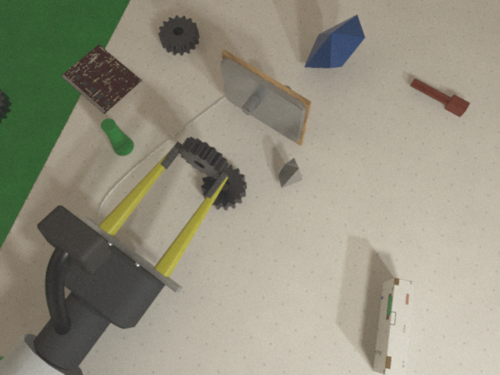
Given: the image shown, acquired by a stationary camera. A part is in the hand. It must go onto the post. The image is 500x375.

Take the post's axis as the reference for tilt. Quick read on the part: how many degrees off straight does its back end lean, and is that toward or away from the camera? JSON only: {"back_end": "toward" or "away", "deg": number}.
{"back_end": "toward", "deg": 2}
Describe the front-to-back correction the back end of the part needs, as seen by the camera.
Leaning away from the camera
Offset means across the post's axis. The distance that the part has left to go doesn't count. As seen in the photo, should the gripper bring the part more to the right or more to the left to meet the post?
It should bring it more to the right.
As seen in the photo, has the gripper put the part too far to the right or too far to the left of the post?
It has put it too far to the left.
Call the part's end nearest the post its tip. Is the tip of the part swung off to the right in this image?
No.
